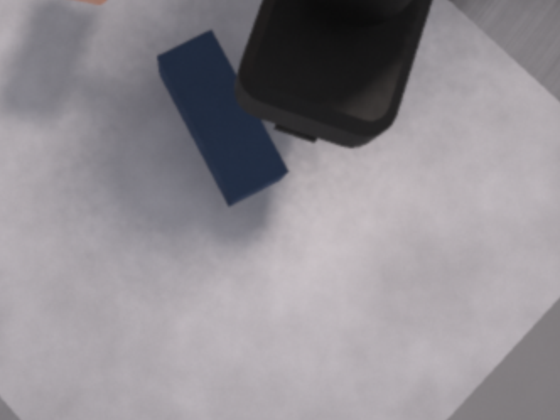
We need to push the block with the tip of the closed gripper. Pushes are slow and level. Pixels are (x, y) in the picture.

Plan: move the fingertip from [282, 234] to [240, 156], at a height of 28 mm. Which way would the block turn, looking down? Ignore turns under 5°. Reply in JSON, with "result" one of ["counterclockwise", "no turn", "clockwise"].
{"result": "no turn"}
